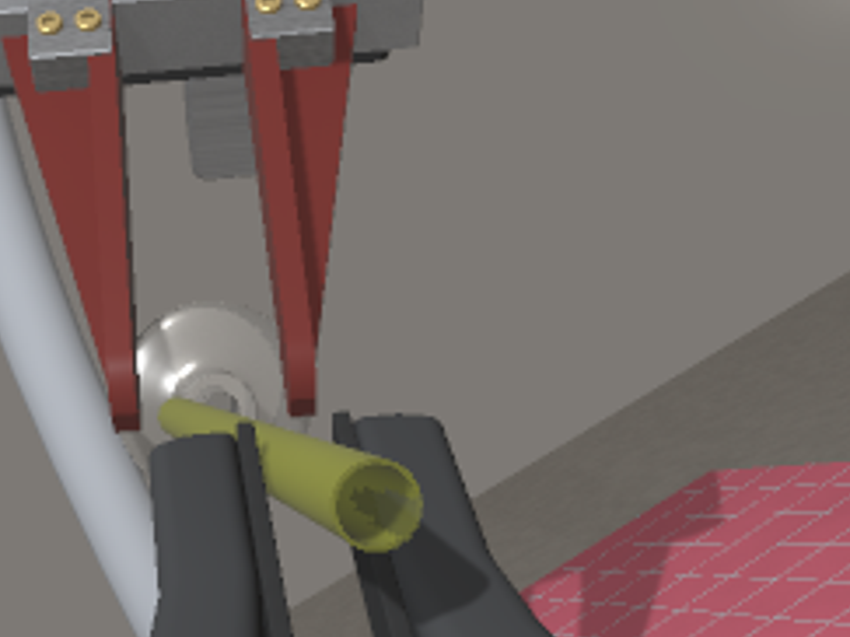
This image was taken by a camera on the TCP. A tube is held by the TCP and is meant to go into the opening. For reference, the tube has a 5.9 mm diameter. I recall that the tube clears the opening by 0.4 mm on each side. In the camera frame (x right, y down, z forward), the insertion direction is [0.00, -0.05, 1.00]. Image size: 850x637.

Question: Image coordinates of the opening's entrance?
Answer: (220, 411)
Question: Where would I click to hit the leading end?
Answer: (177, 416)
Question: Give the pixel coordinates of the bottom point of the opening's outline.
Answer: (219, 431)
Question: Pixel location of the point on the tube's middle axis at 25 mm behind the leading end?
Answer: (197, 425)
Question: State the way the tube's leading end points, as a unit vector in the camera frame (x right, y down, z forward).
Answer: [-0.10, -0.04, 0.99]
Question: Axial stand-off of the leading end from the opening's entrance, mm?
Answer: Can't tell exactly from nearly end-on: roughly 5 to 29 mm. A side view would help.
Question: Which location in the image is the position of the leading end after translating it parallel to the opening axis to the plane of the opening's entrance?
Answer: (176, 408)
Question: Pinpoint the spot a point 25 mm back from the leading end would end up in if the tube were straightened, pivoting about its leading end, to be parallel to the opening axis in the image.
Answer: (179, 429)
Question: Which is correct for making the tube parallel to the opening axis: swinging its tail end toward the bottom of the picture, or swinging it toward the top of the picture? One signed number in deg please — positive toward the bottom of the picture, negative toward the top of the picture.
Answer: +1
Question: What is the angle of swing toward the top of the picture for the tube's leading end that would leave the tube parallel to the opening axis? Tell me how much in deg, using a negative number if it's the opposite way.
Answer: +1
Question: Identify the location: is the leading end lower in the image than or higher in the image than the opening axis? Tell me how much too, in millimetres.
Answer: 0.6 mm higher
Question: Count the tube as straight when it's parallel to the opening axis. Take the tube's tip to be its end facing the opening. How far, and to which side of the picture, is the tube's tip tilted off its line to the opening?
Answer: 6° to the left
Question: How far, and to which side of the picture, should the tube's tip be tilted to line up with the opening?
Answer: 6° to the right
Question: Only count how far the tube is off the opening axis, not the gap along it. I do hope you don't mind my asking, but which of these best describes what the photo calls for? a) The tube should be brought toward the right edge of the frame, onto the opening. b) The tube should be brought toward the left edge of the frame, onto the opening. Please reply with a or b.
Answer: a
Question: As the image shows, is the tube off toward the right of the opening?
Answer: No
